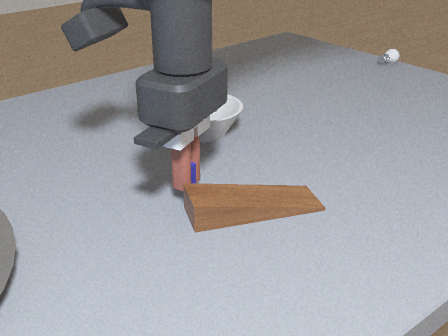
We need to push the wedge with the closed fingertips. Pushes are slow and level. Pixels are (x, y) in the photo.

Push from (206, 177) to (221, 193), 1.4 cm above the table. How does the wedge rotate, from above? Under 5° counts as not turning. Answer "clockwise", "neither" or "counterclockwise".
counterclockwise
